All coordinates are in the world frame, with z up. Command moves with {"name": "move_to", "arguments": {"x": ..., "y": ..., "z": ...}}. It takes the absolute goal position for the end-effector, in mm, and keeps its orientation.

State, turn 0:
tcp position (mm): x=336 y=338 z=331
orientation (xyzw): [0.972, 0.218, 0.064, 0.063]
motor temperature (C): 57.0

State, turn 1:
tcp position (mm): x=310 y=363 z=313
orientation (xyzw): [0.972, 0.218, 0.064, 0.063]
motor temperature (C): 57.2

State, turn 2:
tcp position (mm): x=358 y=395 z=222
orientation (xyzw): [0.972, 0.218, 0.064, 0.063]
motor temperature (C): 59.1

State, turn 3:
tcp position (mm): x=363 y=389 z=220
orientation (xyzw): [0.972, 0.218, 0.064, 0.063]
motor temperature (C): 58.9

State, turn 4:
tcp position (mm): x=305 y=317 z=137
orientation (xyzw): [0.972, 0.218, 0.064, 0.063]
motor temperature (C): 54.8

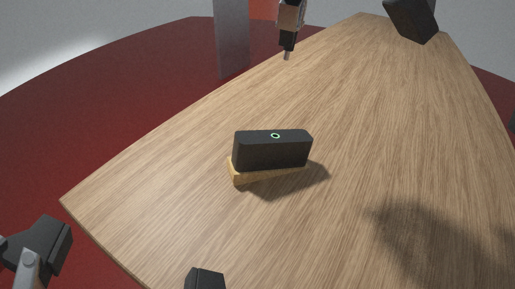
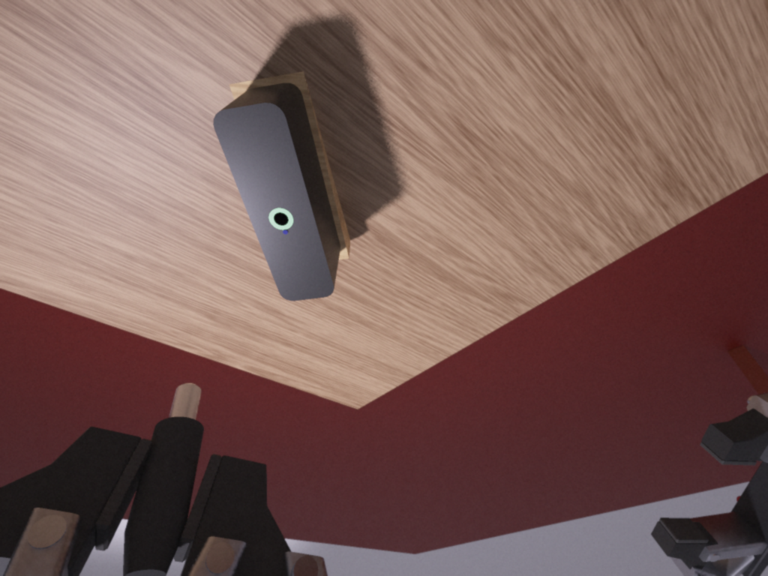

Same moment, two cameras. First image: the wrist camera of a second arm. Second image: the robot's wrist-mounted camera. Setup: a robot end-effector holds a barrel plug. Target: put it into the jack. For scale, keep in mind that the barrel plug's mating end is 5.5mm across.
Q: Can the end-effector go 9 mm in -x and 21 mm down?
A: {"name": "move_to", "arguments": {"x": 296, "y": 317, "z": 116}}
